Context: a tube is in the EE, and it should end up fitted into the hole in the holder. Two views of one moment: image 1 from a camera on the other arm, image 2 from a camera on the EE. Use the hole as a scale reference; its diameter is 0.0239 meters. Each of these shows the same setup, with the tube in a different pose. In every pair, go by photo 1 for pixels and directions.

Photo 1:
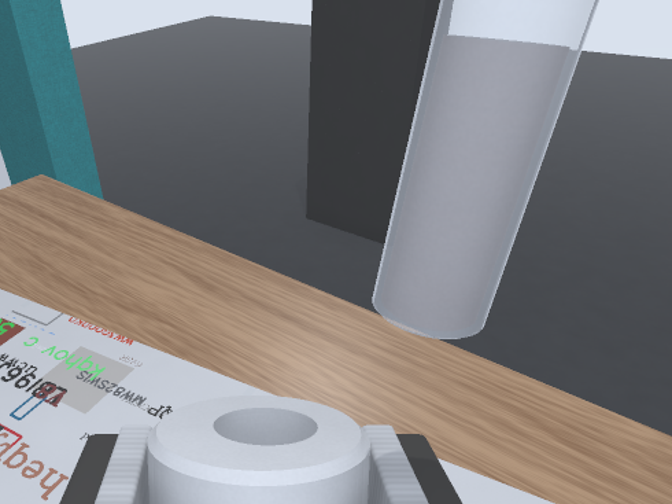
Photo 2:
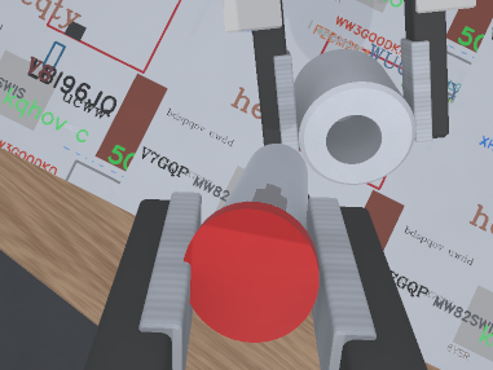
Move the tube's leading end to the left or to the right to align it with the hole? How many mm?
33.9 mm left
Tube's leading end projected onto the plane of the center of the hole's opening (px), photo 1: (418, 430)

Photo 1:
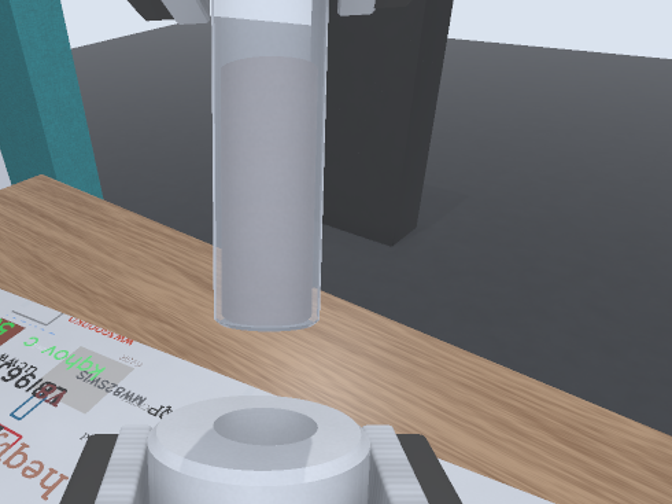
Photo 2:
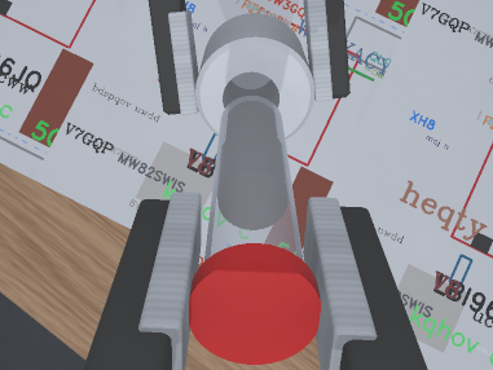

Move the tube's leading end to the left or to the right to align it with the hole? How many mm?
0.0 mm
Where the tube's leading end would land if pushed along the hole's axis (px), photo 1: (265, 424)

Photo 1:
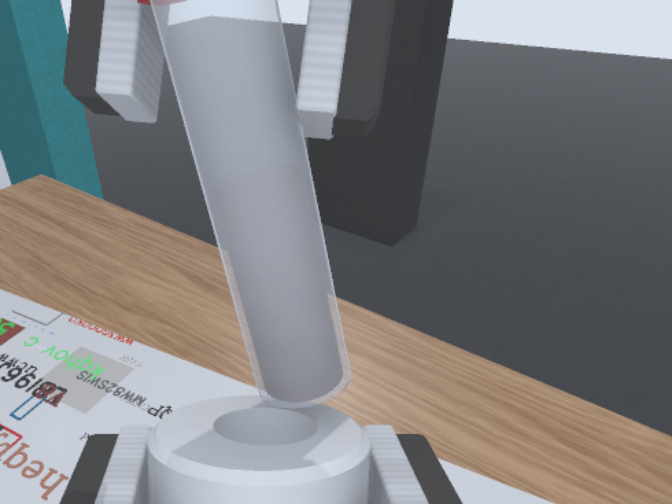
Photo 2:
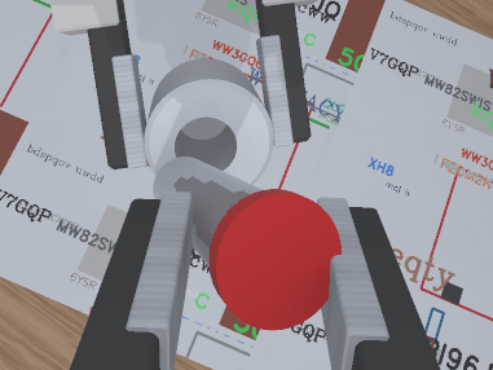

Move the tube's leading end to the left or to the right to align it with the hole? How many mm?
9.2 mm left
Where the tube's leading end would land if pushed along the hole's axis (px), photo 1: (304, 407)

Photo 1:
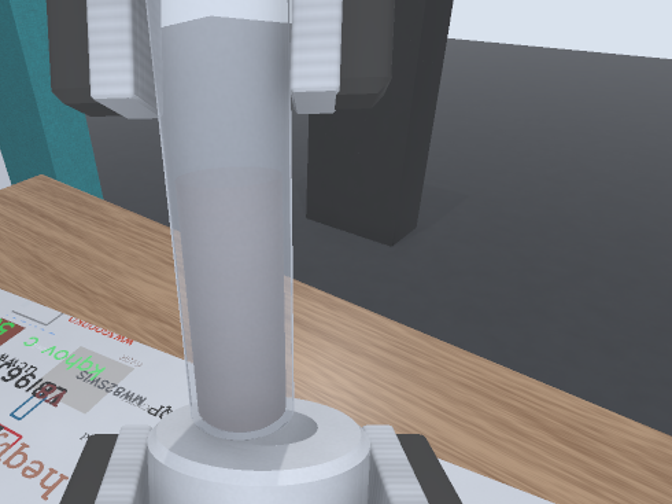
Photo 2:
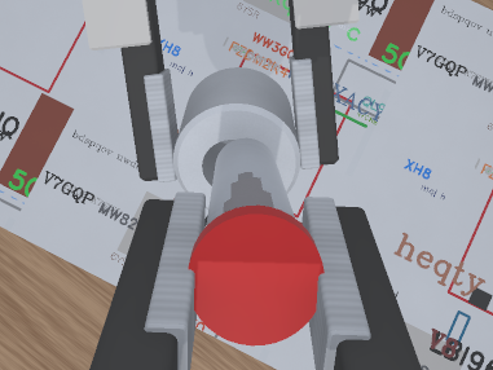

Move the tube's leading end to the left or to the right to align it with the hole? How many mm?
5.2 mm right
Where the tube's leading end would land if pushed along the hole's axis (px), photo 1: (242, 427)
